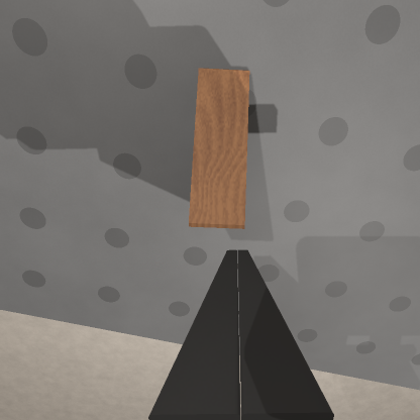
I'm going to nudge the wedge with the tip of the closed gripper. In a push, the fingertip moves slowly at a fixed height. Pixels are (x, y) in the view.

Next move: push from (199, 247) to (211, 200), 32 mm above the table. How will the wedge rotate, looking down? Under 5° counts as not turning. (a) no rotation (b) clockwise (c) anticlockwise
a
